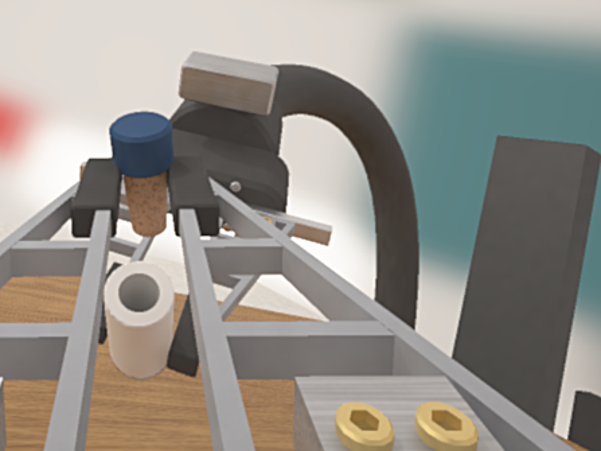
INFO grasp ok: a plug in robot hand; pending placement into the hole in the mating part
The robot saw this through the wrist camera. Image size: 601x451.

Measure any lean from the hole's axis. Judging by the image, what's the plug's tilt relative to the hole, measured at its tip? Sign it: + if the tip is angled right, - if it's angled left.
4°

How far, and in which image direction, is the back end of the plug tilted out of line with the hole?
4° to the left

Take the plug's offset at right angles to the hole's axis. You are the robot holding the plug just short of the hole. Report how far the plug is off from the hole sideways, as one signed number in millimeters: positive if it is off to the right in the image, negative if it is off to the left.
+3.5 mm

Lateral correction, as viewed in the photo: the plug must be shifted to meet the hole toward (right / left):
Left

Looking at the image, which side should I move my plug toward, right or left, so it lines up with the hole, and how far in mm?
Left, 3.5 mm

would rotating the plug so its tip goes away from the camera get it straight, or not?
yes

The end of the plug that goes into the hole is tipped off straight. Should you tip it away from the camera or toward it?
away

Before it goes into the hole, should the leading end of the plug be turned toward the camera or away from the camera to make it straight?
away

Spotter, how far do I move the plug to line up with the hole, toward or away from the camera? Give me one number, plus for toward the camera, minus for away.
+7.4 mm

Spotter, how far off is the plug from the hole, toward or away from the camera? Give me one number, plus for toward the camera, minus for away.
-7.4 mm

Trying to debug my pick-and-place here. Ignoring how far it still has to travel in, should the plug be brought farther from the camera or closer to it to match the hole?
Closer
